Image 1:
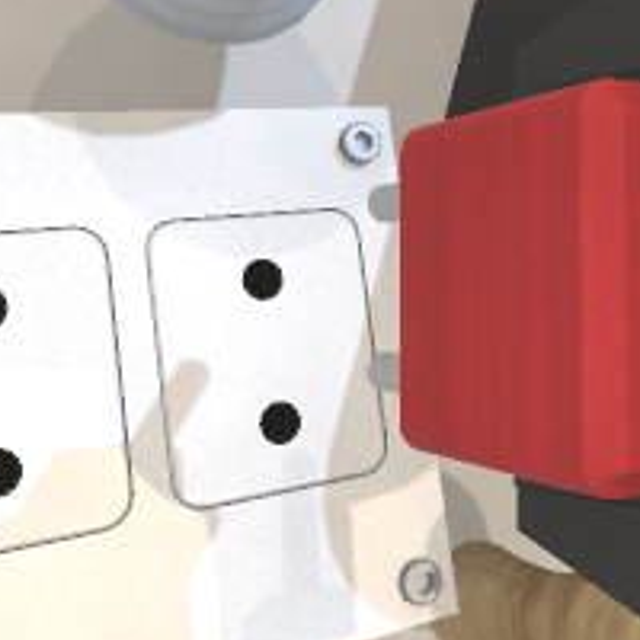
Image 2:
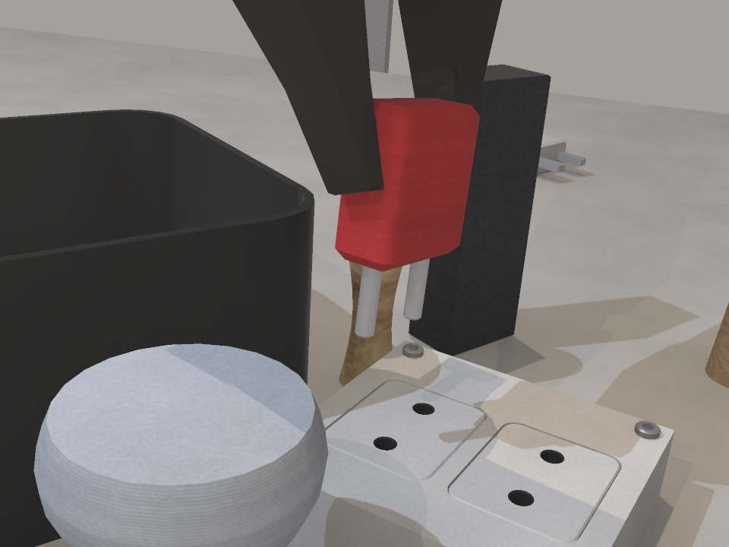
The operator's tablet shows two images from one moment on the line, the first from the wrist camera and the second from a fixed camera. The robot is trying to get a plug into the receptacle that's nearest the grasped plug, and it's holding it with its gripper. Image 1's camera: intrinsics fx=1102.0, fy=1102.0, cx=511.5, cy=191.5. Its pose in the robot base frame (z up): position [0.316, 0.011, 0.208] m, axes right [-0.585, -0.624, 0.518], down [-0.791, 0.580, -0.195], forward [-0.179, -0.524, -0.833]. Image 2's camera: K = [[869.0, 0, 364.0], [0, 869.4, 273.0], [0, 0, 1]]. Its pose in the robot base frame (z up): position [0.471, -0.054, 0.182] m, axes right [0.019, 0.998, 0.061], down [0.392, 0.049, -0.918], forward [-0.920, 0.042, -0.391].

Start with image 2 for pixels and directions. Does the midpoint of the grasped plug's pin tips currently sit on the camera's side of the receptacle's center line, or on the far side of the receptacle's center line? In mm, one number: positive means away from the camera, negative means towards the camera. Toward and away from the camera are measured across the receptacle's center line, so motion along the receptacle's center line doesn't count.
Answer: -2.2

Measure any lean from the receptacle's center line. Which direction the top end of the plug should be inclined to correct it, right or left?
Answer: It should be inclined to the left.

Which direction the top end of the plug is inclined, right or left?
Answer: It is inclined to the right.

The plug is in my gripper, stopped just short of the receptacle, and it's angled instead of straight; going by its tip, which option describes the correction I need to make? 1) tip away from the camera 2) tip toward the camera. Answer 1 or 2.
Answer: 1

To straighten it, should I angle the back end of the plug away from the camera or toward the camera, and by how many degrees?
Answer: Toward the camera, 6 degrees

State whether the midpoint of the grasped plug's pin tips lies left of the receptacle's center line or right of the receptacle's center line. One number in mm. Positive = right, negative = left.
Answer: -5.8

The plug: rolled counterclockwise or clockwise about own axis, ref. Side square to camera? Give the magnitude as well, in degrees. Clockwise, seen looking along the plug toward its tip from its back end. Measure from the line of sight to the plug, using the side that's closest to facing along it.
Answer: 33° clockwise

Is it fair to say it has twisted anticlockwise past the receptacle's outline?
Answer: No

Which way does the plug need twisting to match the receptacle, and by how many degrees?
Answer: Counterclockwise, 6°

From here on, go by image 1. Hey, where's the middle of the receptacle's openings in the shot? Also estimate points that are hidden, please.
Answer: [271, 350]

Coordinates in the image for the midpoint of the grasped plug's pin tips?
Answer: [382, 286]

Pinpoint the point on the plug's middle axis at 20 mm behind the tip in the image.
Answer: [471, 286]

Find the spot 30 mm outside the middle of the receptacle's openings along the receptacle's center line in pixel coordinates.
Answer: [363, 330]

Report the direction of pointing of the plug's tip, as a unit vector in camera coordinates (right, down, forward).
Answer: [-0.54, 0.07, 0.84]

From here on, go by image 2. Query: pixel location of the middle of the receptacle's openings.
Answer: [405, 425]

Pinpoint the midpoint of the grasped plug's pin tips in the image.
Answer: [388, 326]

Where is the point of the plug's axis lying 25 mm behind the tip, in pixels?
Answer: [403, 220]

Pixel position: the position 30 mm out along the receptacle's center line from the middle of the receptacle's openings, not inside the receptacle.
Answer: [415, 314]

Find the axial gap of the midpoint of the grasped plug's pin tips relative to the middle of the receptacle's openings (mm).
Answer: 27.5

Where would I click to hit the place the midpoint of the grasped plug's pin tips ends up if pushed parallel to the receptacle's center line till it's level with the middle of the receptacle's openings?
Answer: [380, 428]

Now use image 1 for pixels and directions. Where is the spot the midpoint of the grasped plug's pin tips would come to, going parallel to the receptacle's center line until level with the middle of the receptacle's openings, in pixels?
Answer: [296, 311]

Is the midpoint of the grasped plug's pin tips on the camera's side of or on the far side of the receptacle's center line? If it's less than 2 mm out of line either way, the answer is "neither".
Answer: Far side

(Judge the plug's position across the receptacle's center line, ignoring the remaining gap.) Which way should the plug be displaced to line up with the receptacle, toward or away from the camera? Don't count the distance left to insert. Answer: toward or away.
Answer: toward

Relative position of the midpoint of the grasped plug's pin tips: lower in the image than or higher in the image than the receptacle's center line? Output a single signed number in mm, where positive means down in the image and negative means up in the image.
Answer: -4.1

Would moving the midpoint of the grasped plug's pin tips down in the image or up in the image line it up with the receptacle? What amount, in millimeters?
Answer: 4.1 mm down
